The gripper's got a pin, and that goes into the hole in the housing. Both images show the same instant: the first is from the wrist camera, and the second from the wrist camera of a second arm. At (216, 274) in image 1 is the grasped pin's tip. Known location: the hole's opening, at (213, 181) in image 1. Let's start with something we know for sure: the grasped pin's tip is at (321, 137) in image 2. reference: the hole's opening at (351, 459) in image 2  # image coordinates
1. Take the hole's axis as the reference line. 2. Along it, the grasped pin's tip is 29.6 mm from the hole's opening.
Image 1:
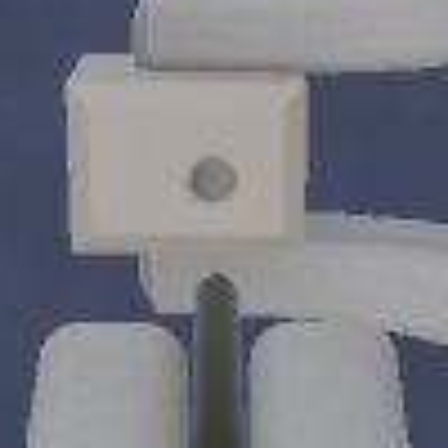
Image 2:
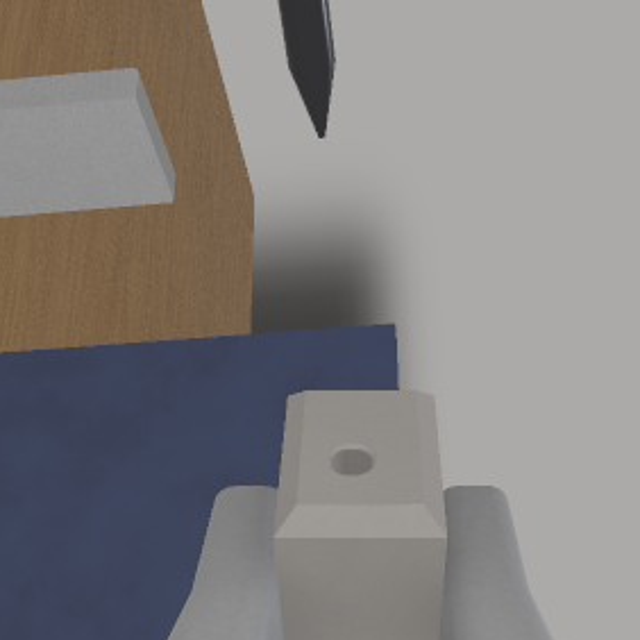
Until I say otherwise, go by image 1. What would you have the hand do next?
Swing the pin's tail end 5.9 degrees up in the image, pivoting on its tip. Shift the pin 0.0017 m up in the image. Then push it straight in.
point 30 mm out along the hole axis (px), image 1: (210, 254)
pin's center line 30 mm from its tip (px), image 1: (217, 438)
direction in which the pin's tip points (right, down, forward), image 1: [0.00, -0.43, 0.90]
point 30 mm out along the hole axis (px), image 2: (345, 128)
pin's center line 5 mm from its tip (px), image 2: (311, 60)
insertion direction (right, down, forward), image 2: [0.00, 0.71, 0.70]
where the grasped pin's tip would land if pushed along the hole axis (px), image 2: (333, 462)
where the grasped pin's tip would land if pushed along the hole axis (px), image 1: (217, 200)
